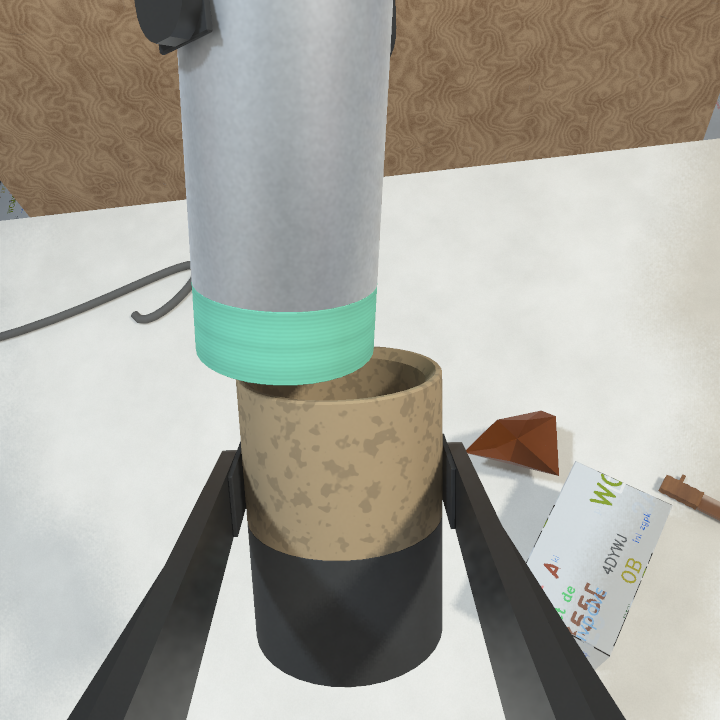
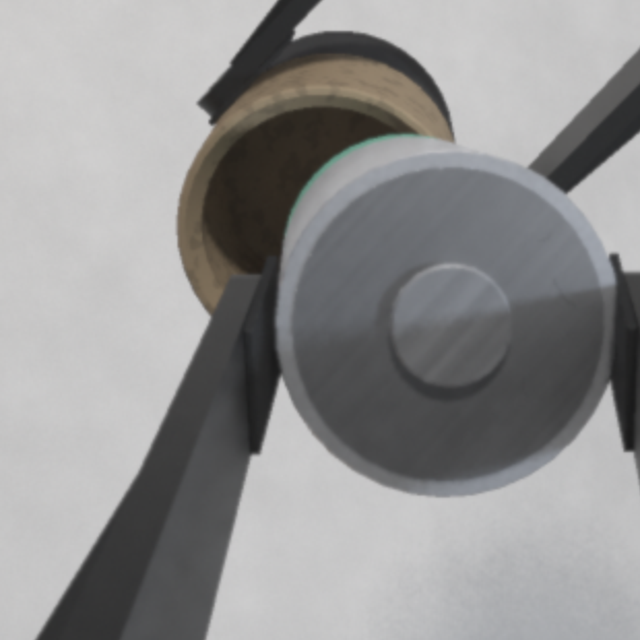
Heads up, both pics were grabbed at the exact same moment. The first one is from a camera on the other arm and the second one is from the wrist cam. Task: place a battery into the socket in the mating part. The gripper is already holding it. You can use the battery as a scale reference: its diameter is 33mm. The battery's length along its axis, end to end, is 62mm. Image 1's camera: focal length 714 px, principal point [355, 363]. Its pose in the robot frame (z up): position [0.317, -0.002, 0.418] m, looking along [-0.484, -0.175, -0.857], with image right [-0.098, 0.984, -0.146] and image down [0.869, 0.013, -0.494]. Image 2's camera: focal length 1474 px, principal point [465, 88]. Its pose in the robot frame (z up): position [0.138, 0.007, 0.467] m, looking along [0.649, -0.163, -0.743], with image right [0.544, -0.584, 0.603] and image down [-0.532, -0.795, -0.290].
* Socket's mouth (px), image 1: [339, 369]
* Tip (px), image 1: [285, 346]
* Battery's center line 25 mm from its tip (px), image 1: [285, 214]
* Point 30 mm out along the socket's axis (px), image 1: [332, 216]
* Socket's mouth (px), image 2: [322, 229]
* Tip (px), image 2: [405, 255]
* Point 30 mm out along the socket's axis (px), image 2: [309, 295]
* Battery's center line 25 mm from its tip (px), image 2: [419, 277]
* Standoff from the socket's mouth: 7 mm
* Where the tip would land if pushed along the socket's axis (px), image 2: [404, 242]
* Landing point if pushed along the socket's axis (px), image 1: [287, 381]

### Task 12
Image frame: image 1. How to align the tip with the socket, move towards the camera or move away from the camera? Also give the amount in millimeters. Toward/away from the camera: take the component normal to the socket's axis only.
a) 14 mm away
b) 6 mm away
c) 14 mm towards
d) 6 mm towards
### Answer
b

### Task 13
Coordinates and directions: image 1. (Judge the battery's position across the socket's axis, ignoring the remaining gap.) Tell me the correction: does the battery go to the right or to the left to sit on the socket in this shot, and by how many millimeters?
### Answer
To the right, 10 millimeters

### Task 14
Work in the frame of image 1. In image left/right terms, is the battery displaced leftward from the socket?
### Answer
Yes

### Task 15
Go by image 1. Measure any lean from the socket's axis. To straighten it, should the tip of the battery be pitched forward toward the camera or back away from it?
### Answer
The tip should be pitched forward toward the camera.

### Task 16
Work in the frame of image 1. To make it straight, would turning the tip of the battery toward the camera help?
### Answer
Yes

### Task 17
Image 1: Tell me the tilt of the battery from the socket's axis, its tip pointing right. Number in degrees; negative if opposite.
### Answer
-3

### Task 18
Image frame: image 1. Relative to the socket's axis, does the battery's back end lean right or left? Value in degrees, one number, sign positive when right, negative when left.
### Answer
3

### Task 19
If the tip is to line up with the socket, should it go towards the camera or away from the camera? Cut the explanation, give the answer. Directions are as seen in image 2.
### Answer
Towards

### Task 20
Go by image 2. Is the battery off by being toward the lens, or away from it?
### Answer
Away from the lens, 1 mm.
